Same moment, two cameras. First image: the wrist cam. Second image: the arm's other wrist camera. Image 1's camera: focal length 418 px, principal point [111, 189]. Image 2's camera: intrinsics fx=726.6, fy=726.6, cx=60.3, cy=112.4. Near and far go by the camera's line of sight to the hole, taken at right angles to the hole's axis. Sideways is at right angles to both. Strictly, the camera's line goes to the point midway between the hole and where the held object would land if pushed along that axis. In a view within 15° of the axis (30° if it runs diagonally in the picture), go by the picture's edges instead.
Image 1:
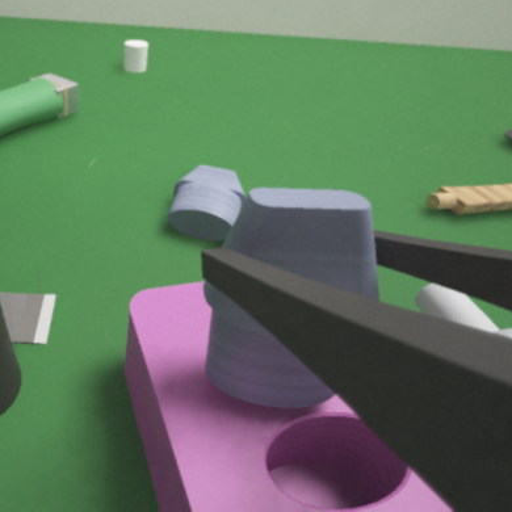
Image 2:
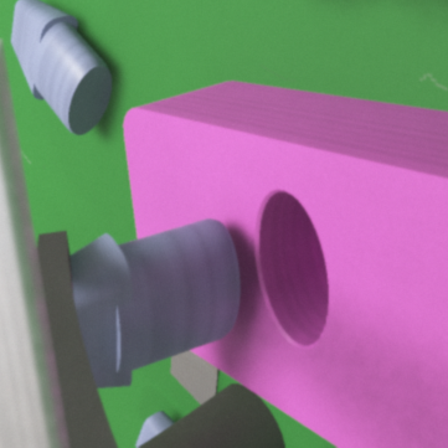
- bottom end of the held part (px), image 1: [270, 378]
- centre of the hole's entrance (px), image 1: [337, 457]
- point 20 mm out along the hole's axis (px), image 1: [375, 402]
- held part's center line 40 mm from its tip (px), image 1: [303, 222]
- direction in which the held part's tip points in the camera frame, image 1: [0.00, 0.91, 0.41]
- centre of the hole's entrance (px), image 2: [290, 270]
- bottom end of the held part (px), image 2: [218, 278]
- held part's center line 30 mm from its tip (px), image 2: [81, 323]
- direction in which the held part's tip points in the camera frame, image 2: [0.93, -0.22, 0.30]
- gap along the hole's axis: 0.0034 m
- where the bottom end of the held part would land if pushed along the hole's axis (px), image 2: [230, 273]
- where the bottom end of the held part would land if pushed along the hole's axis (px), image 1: [267, 386]
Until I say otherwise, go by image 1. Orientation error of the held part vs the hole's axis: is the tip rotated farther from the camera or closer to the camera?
closer
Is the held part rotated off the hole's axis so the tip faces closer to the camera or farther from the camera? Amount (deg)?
closer, 5 degrees
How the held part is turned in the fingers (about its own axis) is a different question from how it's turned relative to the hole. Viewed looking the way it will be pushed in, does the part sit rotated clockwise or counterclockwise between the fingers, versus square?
clockwise
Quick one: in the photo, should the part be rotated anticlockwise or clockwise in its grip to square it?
It should be rotated anticlockwise in its grip.
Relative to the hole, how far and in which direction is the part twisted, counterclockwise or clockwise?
It's twisted 17° clockwise.
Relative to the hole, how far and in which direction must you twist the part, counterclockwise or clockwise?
Twist it 17° counterclockwise.
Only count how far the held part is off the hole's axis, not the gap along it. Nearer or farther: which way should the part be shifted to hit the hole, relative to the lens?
Nearer
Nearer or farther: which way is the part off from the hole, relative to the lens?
Farther
